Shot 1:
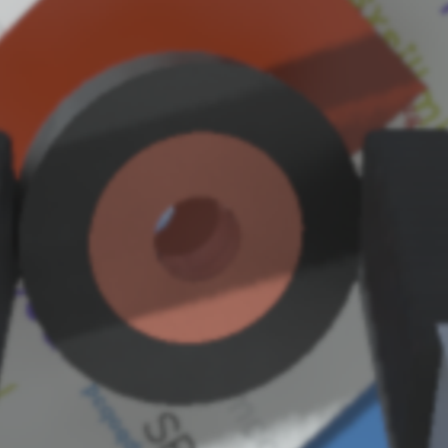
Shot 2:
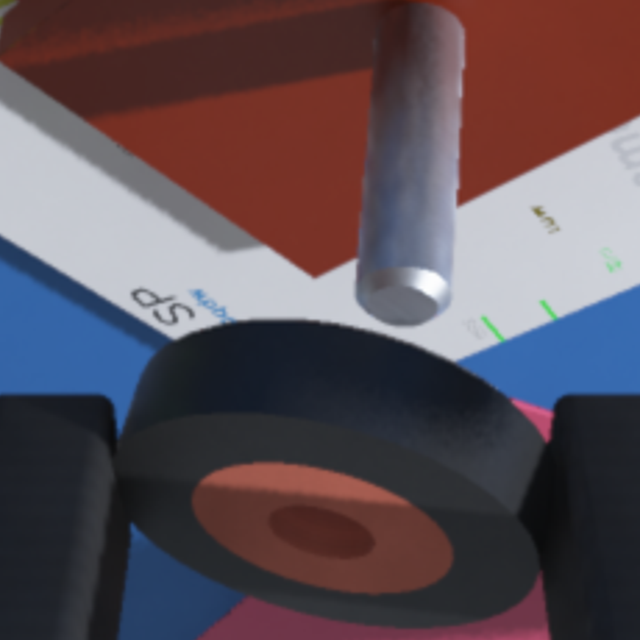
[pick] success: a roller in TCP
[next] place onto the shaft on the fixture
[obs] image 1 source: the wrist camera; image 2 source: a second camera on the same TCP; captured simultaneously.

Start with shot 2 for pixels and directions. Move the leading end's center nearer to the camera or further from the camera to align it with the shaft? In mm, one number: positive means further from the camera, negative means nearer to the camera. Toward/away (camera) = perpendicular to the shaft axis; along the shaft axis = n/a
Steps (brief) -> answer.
Shot 2: leading end at x=345, y=439, shaft at x=402, y=306
Shot 1: leading end at x=178, y=216, shaft at x=137, y=204
Let g be the gap along the axis, d the offset away from shot 2's camera, and s the offset to the right in shot 2
s ≈ -4.5 mm
In shot 2 it looks 12.8 mm out along the axis: 0.82 g + 0.57 d + 0.01 s = 12.8
In shot 1 it looks 1.9 mm out along the axis: 0.27 g - 0.96 d - 0.11 s = 1.9
Solving: g = 14.0 mm, d = 2.5 mm
Answer: -2.5

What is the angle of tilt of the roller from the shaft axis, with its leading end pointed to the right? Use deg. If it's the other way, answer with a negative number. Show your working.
Leading end at x=345, y=439
10 mm back along its center line: x=321, y=531
If it were straight, that would be at x=338, y=534
The difference has a component of 16.9 px to the left
At about 10.85 px/mm, that's 16.9 / 10.85 = 1.6 mm
Its back end leans asin(1.6 / 10) = 9° that way, so its leading end points to the right
Answer: +9
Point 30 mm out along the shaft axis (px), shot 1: x=145, y=278
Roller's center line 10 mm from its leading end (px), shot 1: x=197, y=239
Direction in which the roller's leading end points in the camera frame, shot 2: [0.23, -0.87, 0.43]
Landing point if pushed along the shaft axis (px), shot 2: x=355, y=317
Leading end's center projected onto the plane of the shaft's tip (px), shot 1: x=171, y=187

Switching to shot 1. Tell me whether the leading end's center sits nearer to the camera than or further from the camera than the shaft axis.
Nearer

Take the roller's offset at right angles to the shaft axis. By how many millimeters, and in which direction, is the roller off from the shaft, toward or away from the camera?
1.6 mm toward the camera
